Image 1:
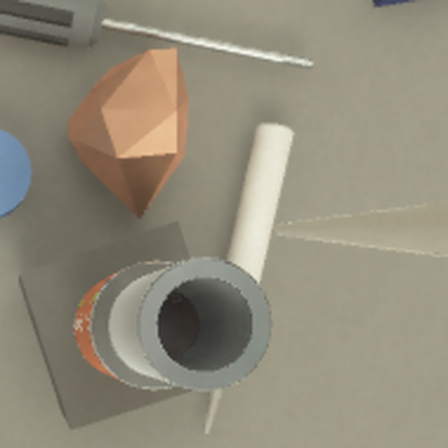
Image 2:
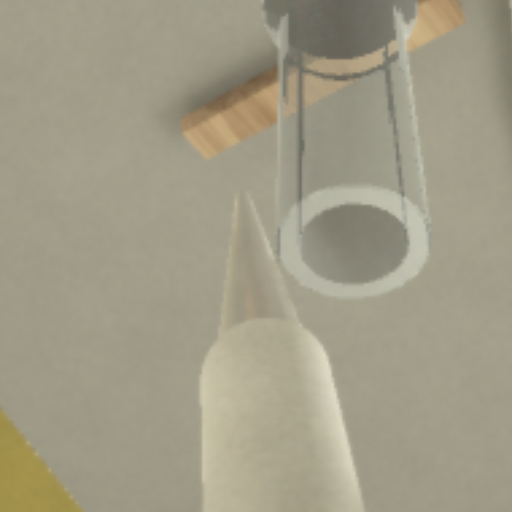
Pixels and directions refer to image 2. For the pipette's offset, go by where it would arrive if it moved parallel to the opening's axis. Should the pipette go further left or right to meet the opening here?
right

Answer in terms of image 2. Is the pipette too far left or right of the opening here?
left

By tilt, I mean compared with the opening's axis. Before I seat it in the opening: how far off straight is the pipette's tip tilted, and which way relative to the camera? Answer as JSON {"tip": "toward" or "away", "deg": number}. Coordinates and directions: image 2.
{"tip": "away", "deg": 23}

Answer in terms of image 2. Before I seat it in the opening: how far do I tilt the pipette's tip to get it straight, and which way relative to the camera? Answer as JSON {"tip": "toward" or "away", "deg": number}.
{"tip": "toward", "deg": 23}

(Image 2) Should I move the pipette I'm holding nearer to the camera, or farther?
I should move it farther.

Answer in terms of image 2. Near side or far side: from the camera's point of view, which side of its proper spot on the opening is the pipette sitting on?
Near side

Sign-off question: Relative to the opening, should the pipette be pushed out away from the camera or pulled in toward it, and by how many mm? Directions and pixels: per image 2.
Out away from the camera, 12 mm

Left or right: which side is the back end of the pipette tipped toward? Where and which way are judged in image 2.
Right

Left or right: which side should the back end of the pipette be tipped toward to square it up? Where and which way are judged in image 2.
Left

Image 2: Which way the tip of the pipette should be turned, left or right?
It should be turned to the right.
